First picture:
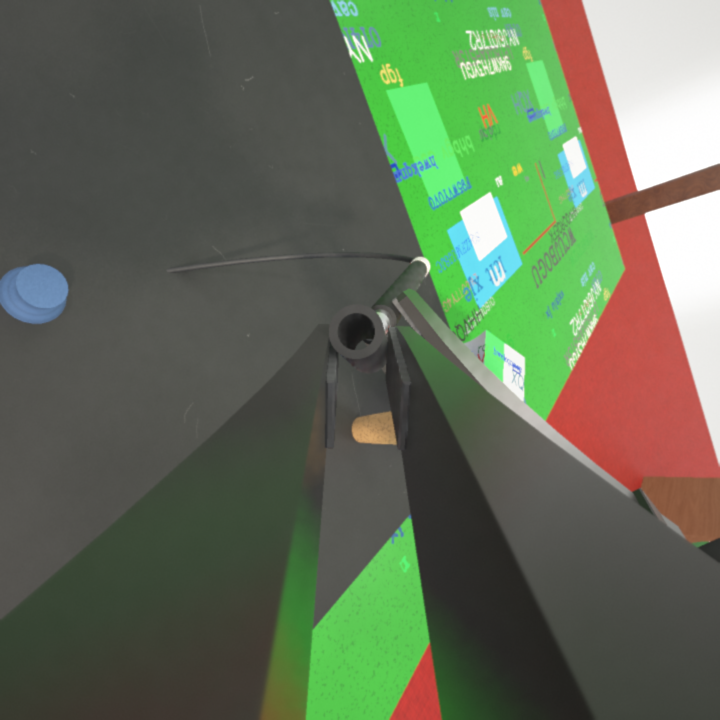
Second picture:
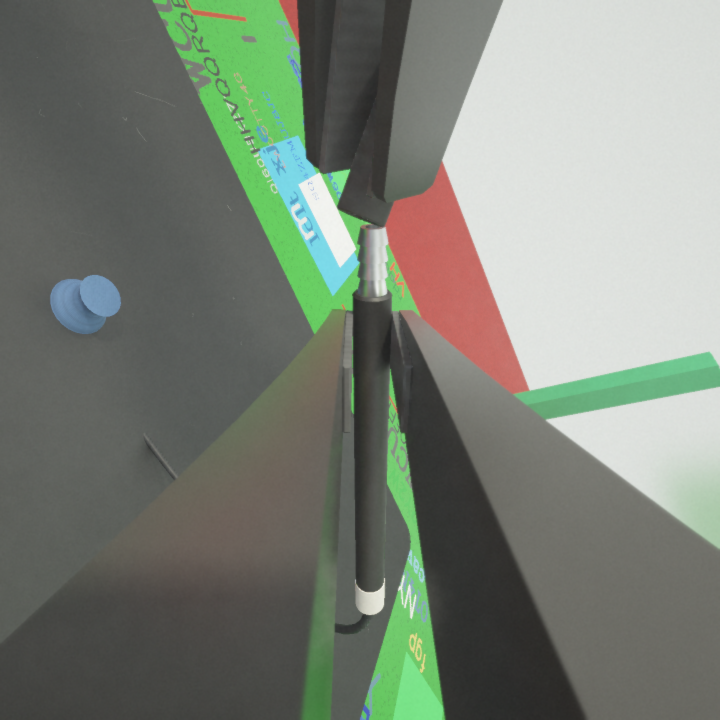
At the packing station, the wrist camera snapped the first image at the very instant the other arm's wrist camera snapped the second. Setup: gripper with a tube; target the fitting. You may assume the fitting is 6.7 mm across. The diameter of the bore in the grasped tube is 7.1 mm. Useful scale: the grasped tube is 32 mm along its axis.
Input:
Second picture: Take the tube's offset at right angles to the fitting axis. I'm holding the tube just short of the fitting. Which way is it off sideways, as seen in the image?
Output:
Left.
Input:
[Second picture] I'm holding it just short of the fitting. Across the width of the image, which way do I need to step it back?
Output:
To the right.
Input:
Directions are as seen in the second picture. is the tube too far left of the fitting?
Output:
yes
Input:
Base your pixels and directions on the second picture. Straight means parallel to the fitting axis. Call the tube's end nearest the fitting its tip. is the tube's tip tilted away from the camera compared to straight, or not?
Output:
no
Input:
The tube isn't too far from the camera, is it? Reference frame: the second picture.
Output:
No, it isn't.
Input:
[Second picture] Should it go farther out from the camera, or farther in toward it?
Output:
Farther out from the camera, 3.2 mm.
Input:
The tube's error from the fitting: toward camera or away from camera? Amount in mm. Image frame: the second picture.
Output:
Toward camera, 3.2 mm.
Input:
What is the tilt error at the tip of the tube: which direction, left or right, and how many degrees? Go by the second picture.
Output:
Left, 21.1°
